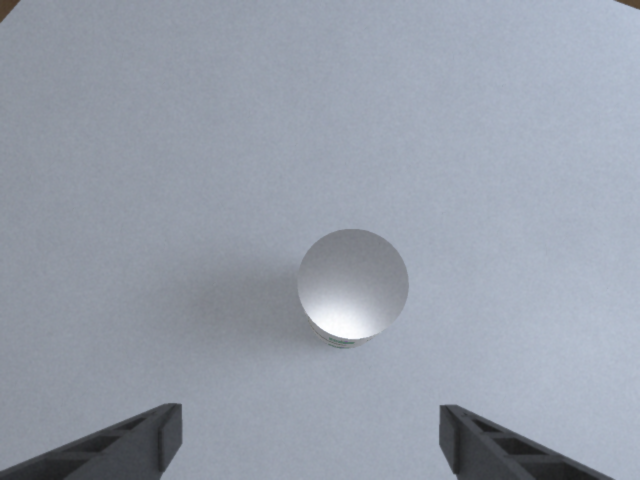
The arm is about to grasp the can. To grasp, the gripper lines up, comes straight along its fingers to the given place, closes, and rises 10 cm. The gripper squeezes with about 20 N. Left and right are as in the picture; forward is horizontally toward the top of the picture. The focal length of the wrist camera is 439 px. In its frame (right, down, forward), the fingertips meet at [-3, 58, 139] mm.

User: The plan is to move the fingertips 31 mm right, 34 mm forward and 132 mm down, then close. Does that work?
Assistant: No.
